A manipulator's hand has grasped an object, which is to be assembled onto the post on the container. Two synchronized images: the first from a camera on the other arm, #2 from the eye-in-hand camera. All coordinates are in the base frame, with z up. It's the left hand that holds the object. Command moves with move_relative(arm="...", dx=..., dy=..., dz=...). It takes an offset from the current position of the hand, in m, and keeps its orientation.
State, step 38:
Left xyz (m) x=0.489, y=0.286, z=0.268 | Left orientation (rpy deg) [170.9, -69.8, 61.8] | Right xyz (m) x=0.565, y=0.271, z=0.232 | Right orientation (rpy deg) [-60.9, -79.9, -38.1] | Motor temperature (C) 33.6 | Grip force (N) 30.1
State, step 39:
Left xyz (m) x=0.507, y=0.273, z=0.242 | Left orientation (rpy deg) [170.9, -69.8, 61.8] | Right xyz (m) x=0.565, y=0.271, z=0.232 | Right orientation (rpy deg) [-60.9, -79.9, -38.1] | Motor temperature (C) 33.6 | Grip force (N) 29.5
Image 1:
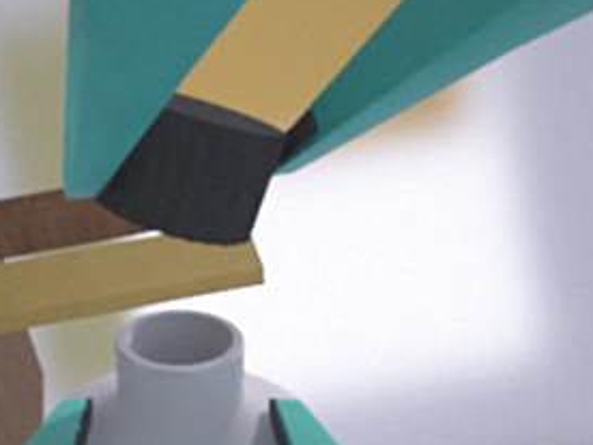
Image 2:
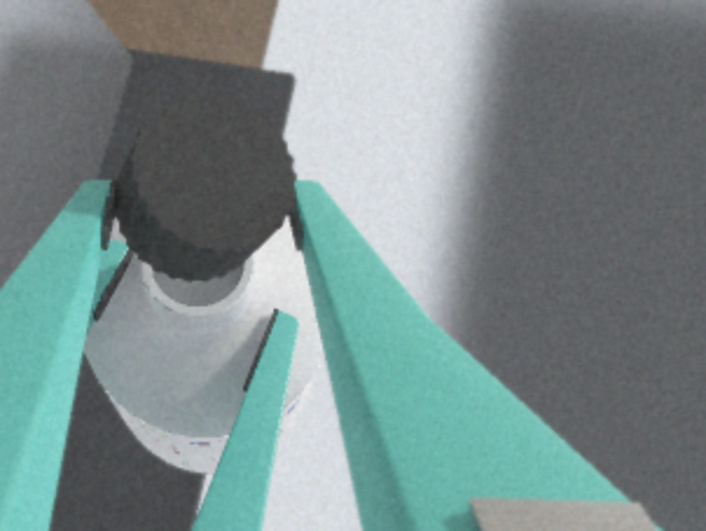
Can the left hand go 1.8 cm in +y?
move_relative(arm="left", dx=0.000, dy=0.018, dz=0.000)

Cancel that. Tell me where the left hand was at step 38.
x=0.489, y=0.286, z=0.268
